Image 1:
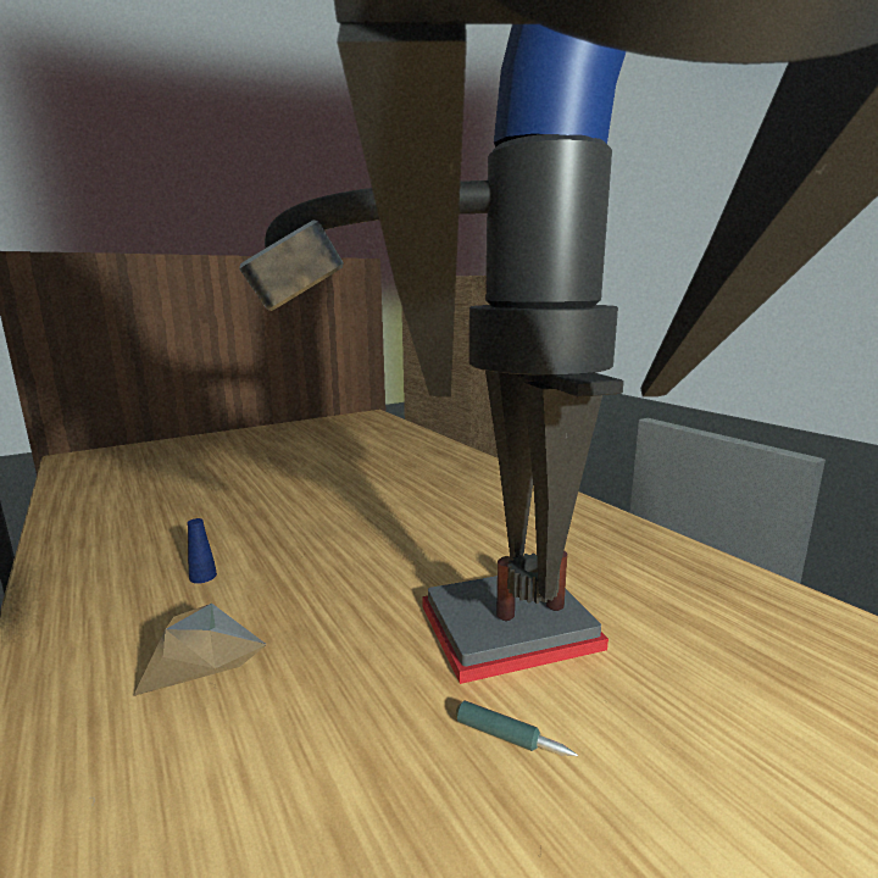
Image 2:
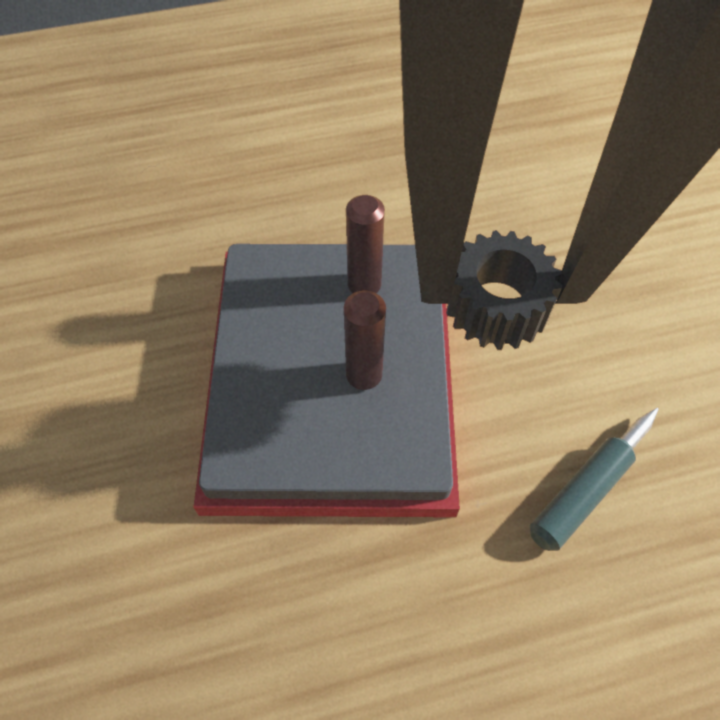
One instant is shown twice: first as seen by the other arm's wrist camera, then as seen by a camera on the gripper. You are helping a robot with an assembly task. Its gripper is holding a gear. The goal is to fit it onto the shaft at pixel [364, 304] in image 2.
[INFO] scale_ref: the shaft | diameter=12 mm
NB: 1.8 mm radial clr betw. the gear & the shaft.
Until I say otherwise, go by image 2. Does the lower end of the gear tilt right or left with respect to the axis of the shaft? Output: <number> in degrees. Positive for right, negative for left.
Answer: 0

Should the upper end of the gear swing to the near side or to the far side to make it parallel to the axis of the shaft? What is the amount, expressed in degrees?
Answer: 0°
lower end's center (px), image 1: (532, 589)
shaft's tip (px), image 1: (507, 559)
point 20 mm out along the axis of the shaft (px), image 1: (508, 530)
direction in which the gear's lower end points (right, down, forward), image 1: [0.01, 0.96, 0.28]
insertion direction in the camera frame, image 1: [0.01, 0.96, 0.28]
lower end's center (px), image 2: (496, 305)
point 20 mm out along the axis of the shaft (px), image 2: (365, 259)
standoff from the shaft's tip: 0.1 mm
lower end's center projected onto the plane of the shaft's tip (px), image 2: (496, 306)
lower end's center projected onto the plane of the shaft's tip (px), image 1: (532, 589)

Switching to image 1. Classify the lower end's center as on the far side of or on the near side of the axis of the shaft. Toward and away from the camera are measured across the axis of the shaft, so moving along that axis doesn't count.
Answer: near side
